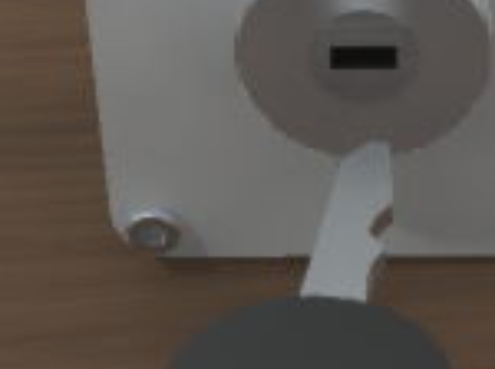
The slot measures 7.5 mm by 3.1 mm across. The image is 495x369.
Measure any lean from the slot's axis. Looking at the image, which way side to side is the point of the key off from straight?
Right
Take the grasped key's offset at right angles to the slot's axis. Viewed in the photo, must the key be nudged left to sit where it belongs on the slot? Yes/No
Yes
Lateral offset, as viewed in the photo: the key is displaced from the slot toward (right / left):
Right
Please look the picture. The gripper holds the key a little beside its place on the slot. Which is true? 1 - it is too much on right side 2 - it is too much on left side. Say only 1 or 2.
1
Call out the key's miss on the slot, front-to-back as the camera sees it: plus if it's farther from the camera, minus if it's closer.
+5.8 mm
